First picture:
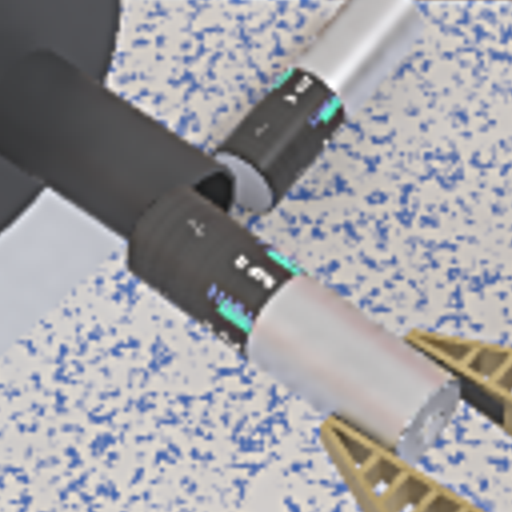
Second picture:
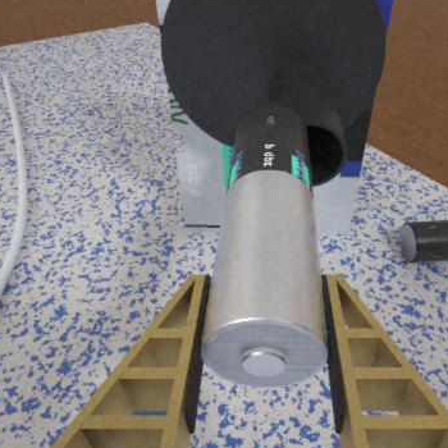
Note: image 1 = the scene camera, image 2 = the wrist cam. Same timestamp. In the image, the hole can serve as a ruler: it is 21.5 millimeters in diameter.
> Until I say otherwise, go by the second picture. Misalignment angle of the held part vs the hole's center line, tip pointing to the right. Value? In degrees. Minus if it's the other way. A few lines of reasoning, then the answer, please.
Tip at (271, 134)
50 mm back along its center line: (267, 263)
If it were straight, that would be at (273, 260)
The difference has a component of 6.2 px to the left
At about 4.98 px/mm, that's 6.2 / 4.98 = 1.2 mm
Its back end leans asin(1.2 / 50) = 1° that way, so its tip points to the right
Answer: 1
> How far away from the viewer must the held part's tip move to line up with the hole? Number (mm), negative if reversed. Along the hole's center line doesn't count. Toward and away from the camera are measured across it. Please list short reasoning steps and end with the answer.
The second picture: tip at (271, 134), hole at (308, 156)
The first picture: tip at (159, 230), hole at (198, 218)
Let g be the gap along the axis, d the offset away from the second picture's camera, and s the offset to the right in the second picture
s ≈ -10.5 mm
In the second picture it looks -8.0 mm out along the axis: 0.55 g + 0.83 d + 0.06 s = -8.0
In the first picture it looks -5.1 mm out along the axis: 0.9 g + 0.41 d + 0.17 s = -5.1
Solving: g = 0.5 mm, d = -9.2 mm
Answer: 9.2
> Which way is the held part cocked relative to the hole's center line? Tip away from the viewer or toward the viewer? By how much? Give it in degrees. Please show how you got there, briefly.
Tip at (271, 134)
50 mm back along its center line: (267, 263)
If it were straight, that would be at (273, 260)
The difference has a component of 2.5 px away from the viewer
At about 3.45 px/mm, that's 2.5 / 3.45 = 0.7 mm
Its back end leans asin(0.7 / 50) = 1° that way, so its tip points toward the viewer
Answer: Toward, 1 deg
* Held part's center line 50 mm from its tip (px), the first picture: (349, 368)
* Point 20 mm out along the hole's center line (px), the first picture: (272, 269)
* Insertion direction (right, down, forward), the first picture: [-0.78, -0.56, 0.26]
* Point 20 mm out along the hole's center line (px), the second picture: (313, 196)
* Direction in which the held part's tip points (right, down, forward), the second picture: [0.02, -0.61, 0.80]
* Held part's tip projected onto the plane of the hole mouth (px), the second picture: (271, 133)
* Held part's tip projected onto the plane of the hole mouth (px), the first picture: (158, 229)
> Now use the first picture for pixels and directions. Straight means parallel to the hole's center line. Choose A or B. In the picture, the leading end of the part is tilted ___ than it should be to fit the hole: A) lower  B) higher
B
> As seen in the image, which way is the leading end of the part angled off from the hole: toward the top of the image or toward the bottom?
top
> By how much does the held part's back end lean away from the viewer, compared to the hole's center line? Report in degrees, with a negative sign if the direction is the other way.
0
